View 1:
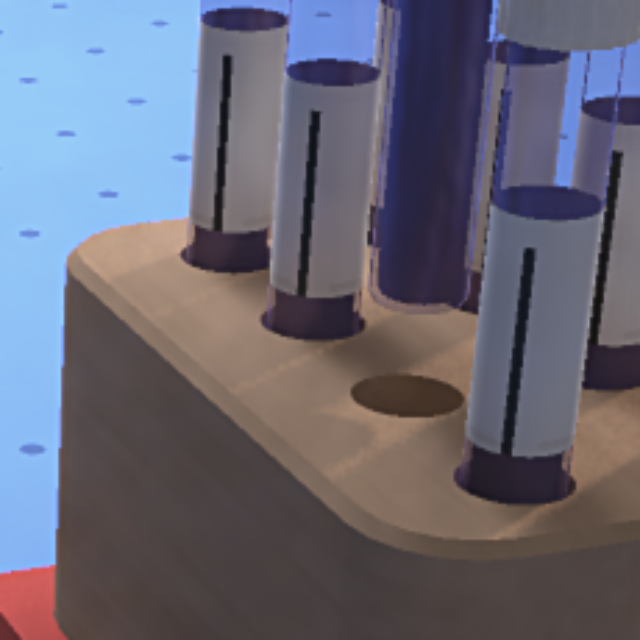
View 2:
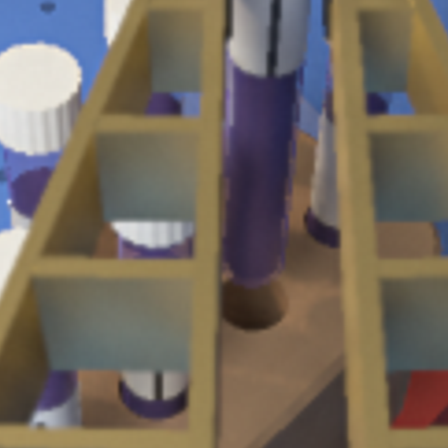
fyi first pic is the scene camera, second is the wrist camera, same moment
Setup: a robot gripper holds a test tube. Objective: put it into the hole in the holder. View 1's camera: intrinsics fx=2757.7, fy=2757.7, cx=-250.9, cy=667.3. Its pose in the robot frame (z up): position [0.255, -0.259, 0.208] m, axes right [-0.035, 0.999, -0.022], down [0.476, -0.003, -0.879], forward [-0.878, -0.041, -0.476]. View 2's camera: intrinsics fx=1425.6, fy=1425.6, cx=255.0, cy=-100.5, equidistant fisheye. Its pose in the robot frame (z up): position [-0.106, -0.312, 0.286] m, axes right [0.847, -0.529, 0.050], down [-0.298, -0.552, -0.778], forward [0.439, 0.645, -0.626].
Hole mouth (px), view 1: [406, 395]
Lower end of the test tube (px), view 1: [417, 298]
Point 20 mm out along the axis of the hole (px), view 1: [424, 219]
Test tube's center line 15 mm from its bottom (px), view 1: [431, 163]
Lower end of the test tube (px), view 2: [251, 263]
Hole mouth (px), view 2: [252, 301]
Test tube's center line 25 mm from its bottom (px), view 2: [259, 162]
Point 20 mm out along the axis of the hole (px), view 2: [258, 228]
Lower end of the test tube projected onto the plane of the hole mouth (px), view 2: [248, 301]
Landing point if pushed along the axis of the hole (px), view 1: [408, 393]

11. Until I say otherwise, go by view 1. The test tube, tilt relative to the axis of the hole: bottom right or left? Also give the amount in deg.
0 degrees

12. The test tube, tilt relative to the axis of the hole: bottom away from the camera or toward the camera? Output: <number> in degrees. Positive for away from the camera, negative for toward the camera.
0

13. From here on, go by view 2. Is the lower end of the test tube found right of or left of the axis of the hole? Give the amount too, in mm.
1 mm left
